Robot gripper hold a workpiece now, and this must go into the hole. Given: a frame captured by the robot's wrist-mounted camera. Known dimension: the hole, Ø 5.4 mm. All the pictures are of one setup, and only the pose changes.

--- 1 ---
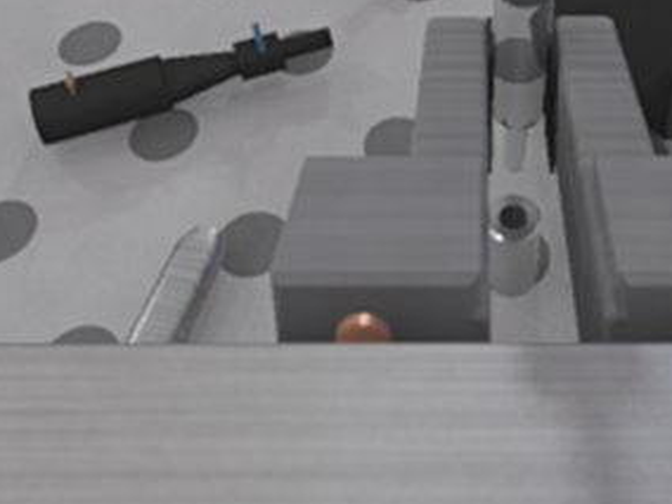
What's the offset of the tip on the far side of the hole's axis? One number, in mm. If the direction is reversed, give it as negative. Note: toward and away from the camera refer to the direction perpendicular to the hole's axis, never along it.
9.6

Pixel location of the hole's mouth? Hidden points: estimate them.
x=513, y=217

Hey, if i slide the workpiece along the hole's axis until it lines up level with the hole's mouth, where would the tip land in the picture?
x=513, y=172

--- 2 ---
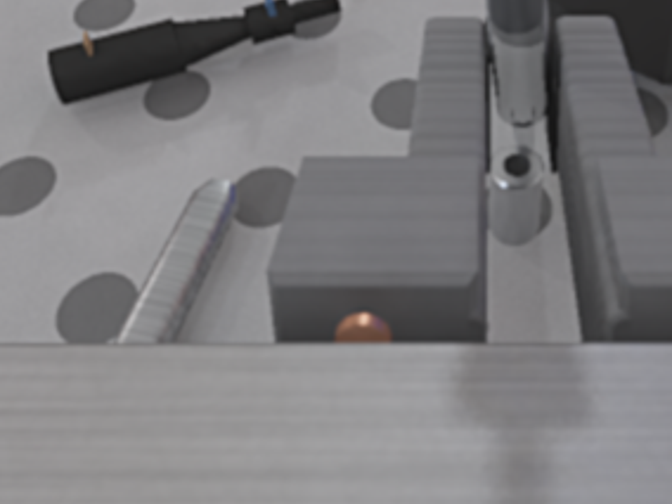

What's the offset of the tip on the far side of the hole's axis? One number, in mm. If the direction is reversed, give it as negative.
3.8

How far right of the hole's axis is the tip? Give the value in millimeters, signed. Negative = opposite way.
1.3

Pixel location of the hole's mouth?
x=516, y=165

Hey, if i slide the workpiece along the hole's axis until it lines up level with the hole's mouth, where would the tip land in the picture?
x=524, y=149

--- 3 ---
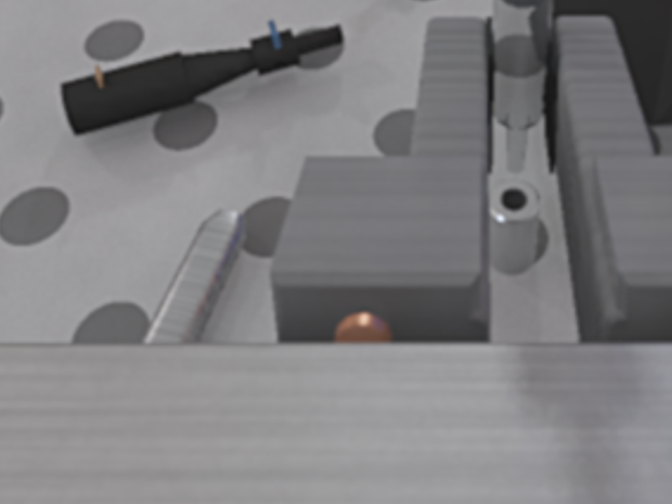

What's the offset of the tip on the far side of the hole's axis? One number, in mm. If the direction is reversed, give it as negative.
0.0

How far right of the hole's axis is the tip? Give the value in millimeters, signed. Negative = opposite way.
0.0

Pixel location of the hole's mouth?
x=513, y=199

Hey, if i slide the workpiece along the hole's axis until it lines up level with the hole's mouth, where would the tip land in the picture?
x=513, y=199

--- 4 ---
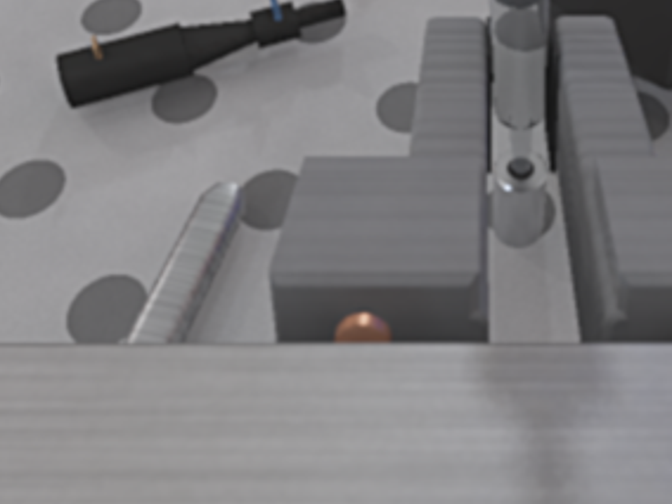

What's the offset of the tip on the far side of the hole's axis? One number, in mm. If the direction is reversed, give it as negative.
-1.5

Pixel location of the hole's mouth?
x=520, y=168

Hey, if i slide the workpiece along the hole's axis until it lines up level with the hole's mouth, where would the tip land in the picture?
x=520, y=175
